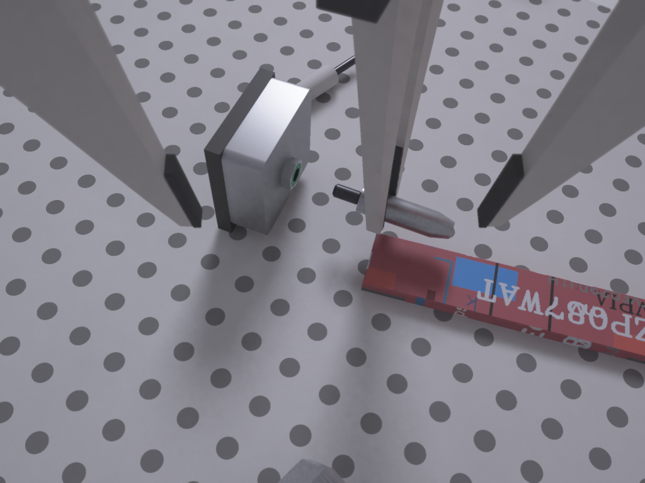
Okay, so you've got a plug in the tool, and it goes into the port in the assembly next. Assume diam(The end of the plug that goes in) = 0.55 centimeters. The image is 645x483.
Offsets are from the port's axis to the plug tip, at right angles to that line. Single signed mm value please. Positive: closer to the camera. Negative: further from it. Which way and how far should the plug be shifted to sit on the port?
4
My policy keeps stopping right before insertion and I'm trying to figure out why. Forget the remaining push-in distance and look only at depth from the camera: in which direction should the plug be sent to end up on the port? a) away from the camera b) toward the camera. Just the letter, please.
b
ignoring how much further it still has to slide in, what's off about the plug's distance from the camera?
it's too far
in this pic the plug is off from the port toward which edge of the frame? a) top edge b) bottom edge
b
